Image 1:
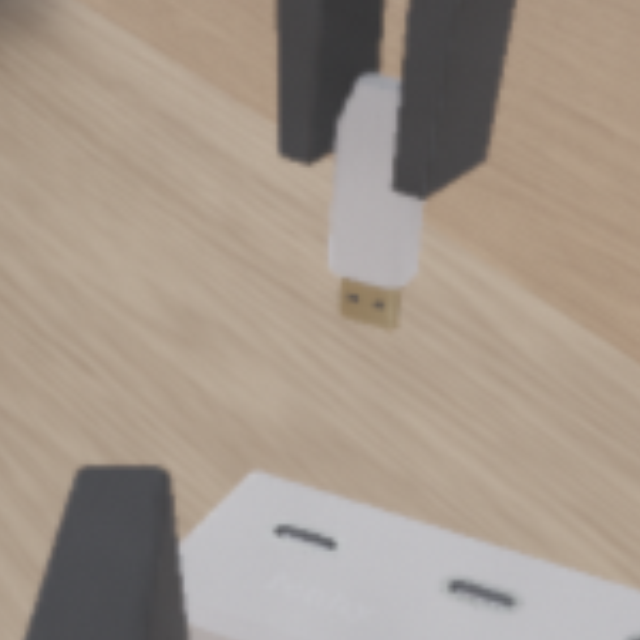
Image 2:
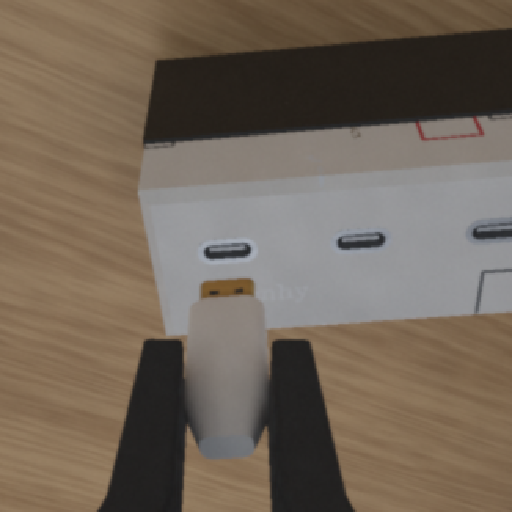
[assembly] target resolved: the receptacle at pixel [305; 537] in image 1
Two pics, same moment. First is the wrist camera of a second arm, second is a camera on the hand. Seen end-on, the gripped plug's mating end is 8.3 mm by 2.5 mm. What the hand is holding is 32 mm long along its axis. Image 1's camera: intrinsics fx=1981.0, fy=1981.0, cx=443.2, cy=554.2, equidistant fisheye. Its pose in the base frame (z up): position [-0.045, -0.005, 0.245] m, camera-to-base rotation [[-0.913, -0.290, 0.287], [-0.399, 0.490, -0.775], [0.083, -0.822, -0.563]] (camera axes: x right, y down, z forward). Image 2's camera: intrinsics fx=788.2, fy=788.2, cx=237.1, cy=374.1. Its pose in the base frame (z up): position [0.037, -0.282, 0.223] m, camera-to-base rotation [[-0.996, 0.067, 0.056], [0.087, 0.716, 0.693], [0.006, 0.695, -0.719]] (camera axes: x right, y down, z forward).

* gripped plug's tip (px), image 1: (368, 320)
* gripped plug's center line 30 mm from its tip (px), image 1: (385, 101)
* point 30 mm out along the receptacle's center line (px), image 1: (316, 333)
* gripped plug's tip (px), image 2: (227, 284)
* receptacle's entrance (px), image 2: (227, 251)
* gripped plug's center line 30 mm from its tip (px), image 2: (227, 432)
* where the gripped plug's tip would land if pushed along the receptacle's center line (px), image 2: (228, 192)
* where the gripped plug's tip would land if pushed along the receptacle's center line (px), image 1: (356, 495)
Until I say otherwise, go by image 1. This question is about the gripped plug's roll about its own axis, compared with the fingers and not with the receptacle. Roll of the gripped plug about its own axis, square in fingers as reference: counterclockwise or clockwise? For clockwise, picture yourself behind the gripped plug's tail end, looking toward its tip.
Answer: counterclockwise
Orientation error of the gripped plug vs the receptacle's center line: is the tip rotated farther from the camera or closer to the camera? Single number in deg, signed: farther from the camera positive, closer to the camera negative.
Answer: -0.1
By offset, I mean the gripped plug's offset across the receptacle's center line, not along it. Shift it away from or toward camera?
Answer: Toward
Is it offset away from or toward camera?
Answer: Away
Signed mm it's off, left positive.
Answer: -6 mm
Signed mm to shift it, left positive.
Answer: 6 mm
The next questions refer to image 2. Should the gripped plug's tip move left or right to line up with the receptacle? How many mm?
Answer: 0 mm
